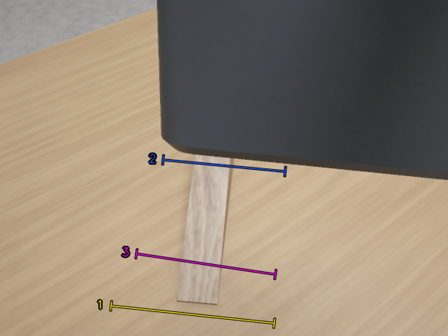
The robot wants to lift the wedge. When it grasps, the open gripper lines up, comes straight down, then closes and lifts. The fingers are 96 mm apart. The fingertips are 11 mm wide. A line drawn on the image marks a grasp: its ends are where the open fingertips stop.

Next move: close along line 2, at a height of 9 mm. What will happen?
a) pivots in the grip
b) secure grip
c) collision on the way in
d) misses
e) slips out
b
